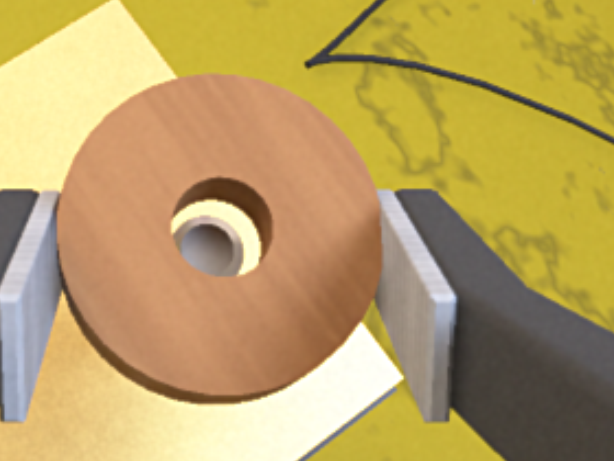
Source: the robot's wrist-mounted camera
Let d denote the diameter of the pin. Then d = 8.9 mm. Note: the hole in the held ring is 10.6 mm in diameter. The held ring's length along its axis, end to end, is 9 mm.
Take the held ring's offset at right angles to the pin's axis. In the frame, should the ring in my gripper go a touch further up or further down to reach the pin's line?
up
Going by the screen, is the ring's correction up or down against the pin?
The correction is up on the screen.
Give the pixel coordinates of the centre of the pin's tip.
(207, 249)
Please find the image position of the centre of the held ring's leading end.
(212, 247)
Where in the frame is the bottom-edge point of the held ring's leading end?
(213, 406)
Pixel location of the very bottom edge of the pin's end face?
(207, 275)
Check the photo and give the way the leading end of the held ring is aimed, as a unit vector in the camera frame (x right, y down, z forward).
[-0.10, 0.36, 0.93]
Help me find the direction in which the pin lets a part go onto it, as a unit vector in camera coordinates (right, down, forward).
[-0.08, 0.36, 0.93]
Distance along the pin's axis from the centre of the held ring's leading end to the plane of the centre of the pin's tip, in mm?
Can't tell exactly from nearly end-on: probably 0 to 9 mm. A side view would help.
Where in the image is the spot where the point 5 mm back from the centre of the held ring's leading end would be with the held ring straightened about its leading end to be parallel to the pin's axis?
(216, 235)
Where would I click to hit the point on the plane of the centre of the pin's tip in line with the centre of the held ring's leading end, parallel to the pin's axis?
(208, 258)
